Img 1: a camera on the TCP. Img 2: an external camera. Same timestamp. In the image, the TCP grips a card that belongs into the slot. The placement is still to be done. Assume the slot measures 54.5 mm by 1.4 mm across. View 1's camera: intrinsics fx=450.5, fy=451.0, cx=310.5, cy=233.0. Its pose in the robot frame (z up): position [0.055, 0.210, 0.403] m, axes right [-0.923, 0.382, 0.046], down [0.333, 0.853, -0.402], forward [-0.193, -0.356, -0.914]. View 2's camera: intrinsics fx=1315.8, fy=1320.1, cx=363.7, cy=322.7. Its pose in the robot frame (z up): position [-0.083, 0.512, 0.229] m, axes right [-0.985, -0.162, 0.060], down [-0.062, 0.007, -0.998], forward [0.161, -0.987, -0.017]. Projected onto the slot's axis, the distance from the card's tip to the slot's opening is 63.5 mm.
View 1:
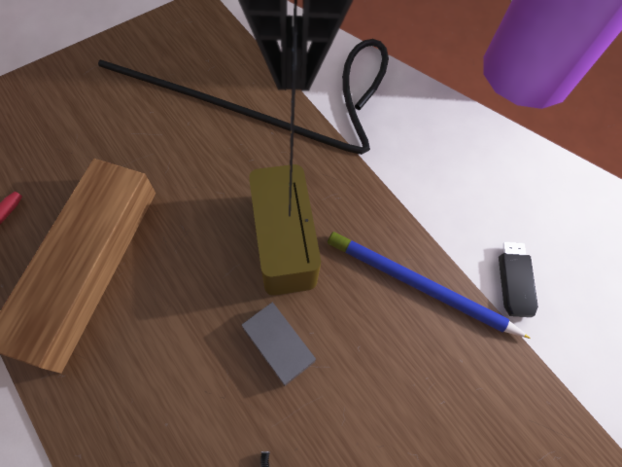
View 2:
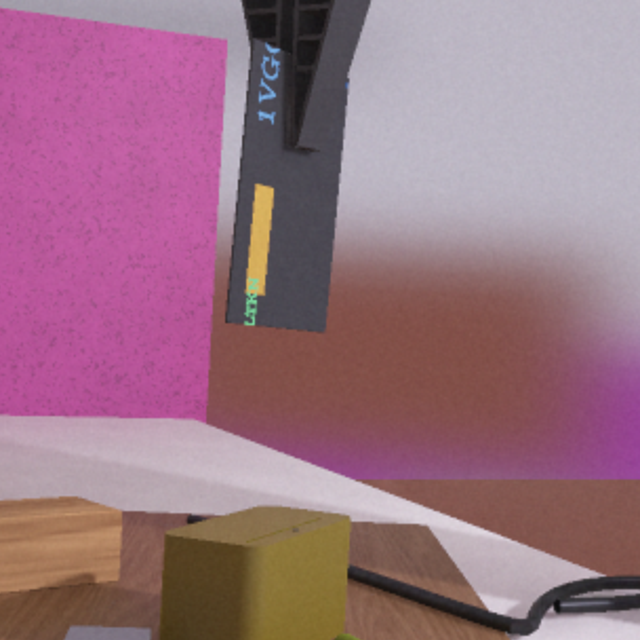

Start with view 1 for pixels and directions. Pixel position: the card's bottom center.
(290, 166)
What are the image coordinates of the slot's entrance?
(301, 221)
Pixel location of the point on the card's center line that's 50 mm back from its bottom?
(293, 90)
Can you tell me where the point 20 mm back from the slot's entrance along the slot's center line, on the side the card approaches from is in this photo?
(301, 206)
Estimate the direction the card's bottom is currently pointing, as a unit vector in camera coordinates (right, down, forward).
[-0.06, 0.44, 0.89]
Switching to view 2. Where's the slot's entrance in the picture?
(285, 529)
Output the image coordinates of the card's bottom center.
(277, 328)
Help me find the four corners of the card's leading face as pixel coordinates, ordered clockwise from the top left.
(227, 322), (229, 323), (323, 332), (320, 332)
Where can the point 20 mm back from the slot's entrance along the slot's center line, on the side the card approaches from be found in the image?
(289, 466)
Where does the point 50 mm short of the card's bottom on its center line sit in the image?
(292, 171)
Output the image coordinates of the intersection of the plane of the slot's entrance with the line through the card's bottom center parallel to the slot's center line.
(266, 527)
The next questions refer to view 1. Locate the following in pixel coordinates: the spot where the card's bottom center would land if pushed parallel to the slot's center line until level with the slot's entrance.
(290, 223)
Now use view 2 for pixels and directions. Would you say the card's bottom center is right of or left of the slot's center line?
Left
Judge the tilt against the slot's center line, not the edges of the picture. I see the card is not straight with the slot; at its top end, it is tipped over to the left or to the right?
It is tipped to the right.
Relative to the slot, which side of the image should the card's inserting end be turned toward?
Right
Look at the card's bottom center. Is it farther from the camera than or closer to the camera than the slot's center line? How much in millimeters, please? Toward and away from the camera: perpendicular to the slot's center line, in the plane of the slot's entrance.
Farther, 2.6 mm
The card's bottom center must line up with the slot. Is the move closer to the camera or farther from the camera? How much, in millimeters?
Closer, 2.6 mm
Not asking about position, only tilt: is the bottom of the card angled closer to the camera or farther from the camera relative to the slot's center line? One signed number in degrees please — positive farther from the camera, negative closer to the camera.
-2
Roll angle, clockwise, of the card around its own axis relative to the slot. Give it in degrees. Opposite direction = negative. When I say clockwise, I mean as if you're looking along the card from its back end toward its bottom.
10
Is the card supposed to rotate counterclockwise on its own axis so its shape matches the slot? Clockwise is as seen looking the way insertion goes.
Yes
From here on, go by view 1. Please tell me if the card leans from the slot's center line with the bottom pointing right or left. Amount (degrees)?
Left, 1°
